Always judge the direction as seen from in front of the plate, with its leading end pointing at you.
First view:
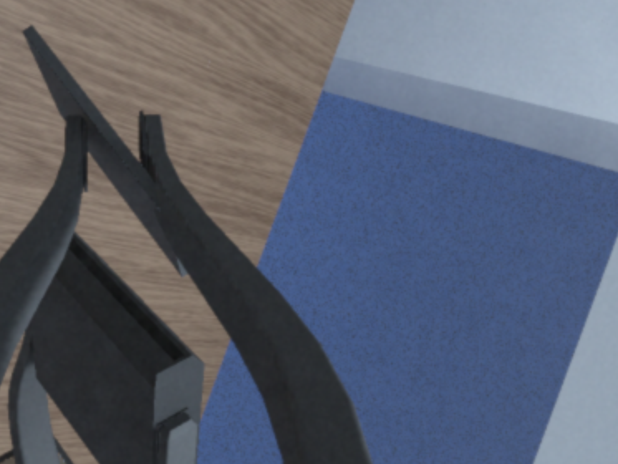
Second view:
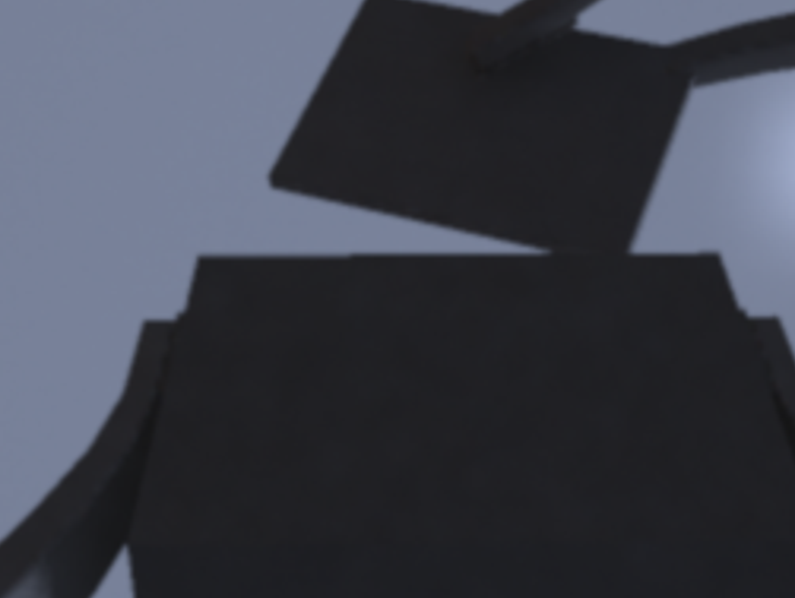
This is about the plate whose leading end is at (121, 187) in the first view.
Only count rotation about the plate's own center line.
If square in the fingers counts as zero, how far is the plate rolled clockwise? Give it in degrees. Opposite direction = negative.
32

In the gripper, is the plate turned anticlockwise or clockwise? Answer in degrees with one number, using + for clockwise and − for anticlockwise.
32
